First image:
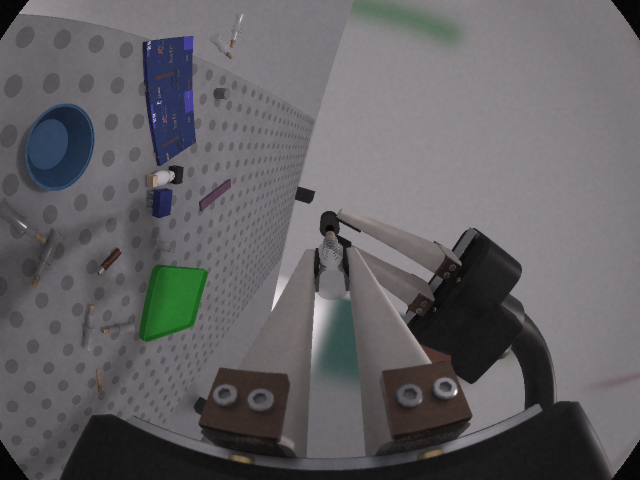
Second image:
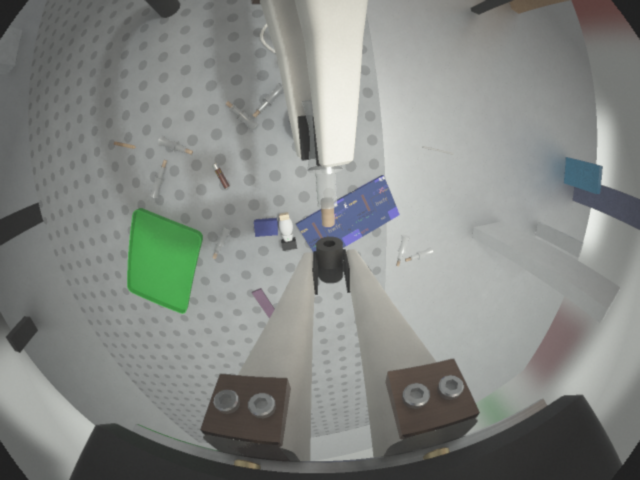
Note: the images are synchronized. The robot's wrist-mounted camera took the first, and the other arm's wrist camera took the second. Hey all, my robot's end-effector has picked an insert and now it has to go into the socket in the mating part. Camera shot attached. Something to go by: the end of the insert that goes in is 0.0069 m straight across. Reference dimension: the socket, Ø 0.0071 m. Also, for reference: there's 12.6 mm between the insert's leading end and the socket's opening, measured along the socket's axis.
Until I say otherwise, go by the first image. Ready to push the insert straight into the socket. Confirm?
Yes. It's lined up and straight, so push it straight in.
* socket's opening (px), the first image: (329, 229)
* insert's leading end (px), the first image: (330, 235)
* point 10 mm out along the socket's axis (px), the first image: (329, 233)
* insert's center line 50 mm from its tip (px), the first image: (331, 269)
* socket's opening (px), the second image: (329, 243)
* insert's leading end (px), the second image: (328, 224)
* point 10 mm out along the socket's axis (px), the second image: (328, 228)
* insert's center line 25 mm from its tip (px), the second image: (325, 180)
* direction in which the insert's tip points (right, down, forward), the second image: [0.06, 0.85, 0.52]
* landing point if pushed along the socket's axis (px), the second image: (329, 243)
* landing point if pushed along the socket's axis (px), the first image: (329, 229)
